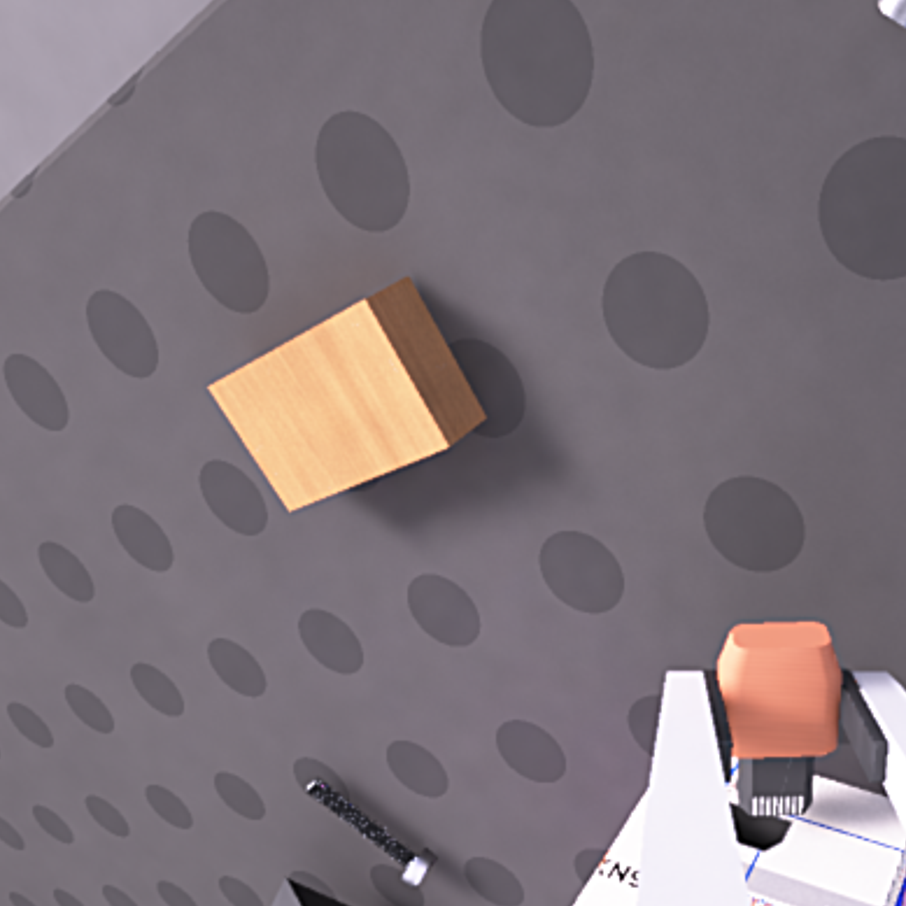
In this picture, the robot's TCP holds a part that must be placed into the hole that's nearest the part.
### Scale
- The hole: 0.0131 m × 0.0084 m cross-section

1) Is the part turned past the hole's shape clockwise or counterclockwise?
counterclockwise
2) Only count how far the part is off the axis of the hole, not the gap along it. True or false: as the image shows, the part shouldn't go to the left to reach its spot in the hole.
False
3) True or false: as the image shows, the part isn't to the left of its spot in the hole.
True
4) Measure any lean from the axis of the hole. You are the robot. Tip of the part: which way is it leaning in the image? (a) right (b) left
a
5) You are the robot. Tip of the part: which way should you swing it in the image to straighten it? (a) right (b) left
b
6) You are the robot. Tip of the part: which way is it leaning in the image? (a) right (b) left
a
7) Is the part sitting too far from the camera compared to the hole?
Yes
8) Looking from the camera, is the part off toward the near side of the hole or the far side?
Far side
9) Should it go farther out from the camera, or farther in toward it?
Farther in toward the camera, 2.1 mm.
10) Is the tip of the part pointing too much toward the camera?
Yes
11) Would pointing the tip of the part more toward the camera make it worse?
Yes
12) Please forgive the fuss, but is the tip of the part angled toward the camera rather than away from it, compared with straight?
Yes
